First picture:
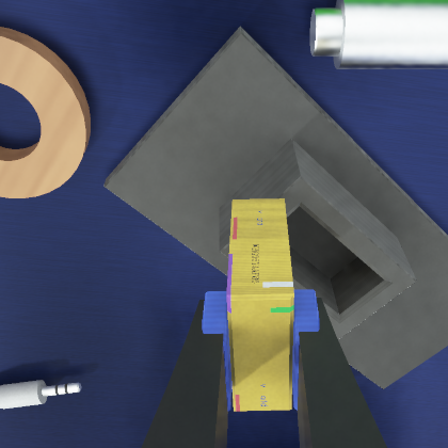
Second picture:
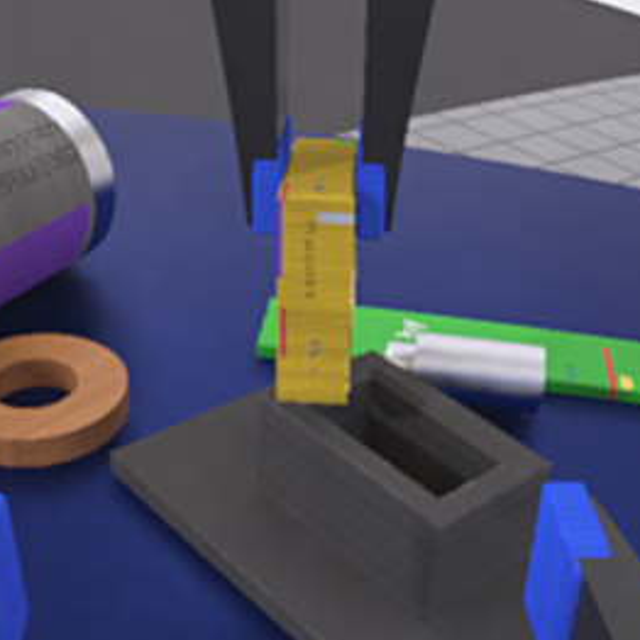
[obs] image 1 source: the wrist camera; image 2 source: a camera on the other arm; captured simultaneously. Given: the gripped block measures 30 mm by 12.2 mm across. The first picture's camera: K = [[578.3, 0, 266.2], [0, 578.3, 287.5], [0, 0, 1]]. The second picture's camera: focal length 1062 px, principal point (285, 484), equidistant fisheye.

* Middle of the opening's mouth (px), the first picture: (321, 267)
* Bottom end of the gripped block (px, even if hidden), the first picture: (259, 252)
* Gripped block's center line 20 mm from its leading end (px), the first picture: (260, 300)
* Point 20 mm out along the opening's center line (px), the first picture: (333, 315)
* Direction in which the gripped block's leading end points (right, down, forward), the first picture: [-0.02, -0.58, 0.82]
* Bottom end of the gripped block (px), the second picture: (317, 362)
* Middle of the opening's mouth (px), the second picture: (403, 427)
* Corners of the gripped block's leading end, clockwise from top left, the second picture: (295, 325), (348, 328), (342, 404), (281, 401)
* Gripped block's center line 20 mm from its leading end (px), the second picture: (319, 266)
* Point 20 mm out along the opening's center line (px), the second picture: (416, 334)
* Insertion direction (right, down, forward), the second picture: [-0.05, 0.78, 0.63]
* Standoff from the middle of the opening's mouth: 6 mm
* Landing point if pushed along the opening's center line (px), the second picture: (315, 389)
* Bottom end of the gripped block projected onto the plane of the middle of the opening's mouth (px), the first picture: (258, 239)

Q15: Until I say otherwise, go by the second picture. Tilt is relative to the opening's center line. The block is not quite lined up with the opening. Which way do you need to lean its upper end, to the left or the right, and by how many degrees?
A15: To the right, 3°

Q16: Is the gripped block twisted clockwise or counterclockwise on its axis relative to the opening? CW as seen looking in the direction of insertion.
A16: Clockwise

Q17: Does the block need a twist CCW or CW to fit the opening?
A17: It needs a 45° twist CCW.

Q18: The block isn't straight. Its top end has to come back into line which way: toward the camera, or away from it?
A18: toward

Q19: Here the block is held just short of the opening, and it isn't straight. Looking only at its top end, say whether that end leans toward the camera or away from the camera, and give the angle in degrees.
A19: Away from the camera, 2°

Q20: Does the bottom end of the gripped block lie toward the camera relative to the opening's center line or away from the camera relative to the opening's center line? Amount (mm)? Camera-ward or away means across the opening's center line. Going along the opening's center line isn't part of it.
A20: 9 mm away

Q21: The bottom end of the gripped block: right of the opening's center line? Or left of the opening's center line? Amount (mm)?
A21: 17 mm left

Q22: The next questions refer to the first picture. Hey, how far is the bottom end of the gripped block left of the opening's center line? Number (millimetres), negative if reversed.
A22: 15

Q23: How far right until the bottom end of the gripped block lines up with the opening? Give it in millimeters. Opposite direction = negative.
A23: 15
